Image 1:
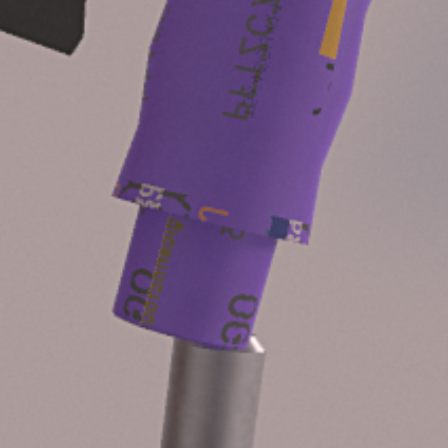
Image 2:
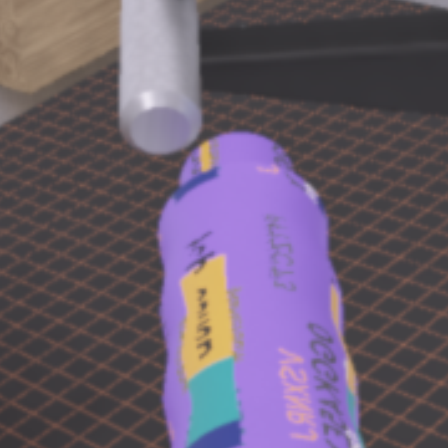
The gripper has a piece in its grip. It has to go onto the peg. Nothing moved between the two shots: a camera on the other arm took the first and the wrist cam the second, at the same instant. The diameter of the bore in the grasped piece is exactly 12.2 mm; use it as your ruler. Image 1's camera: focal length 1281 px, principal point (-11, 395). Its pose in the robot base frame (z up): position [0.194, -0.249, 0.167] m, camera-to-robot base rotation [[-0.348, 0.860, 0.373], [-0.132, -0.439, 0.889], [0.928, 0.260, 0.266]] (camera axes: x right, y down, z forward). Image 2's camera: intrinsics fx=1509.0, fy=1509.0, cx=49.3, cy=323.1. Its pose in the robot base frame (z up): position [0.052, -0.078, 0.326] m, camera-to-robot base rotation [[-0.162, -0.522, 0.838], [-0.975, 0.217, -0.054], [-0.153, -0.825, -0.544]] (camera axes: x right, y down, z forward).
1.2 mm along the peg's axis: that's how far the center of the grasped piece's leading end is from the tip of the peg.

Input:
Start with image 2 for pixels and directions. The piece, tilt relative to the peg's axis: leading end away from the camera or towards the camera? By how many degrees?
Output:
8 deg away
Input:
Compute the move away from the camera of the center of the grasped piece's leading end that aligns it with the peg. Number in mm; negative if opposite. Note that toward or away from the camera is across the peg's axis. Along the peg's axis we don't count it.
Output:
-9
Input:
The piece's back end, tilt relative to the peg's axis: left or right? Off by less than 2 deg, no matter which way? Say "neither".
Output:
neither
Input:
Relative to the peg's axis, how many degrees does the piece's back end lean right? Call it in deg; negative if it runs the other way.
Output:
1
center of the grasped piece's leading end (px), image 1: (178, 330)
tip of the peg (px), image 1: (221, 331)
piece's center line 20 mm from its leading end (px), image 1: (226, 156)
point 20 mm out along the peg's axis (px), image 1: (243, 166)
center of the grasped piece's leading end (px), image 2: (237, 180)
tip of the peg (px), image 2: (160, 130)
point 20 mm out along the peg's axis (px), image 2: (161, 230)
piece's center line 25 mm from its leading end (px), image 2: (248, 288)
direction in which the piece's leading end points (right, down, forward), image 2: [0.04, -0.62, 0.78]
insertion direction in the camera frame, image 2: [0.04, -0.73, 0.68]
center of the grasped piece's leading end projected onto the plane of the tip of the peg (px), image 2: (236, 174)
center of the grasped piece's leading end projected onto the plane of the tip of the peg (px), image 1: (177, 341)
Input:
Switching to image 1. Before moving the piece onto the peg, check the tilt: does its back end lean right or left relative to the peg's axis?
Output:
right
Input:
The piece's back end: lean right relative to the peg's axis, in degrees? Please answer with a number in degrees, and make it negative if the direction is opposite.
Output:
8
